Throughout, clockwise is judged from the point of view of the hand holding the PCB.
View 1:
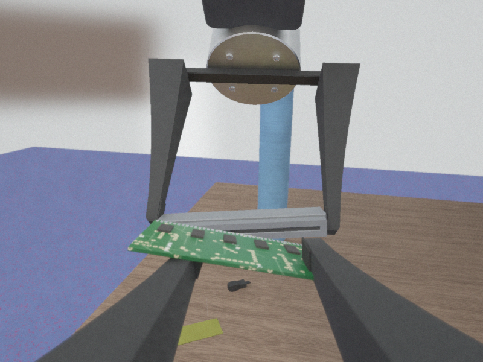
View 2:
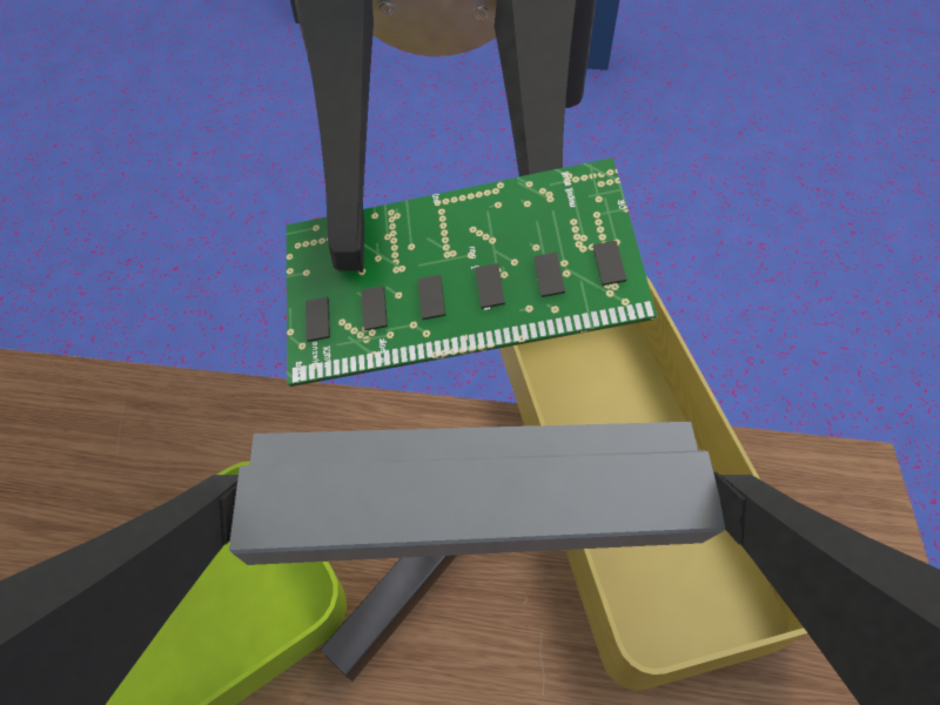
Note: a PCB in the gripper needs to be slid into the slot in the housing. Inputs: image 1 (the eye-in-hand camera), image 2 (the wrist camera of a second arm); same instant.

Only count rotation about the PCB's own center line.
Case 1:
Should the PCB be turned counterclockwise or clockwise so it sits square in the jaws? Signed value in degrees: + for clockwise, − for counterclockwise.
-13.5
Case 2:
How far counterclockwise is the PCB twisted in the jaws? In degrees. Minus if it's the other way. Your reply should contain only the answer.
-13.5
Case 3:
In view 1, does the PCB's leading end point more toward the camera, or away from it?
away
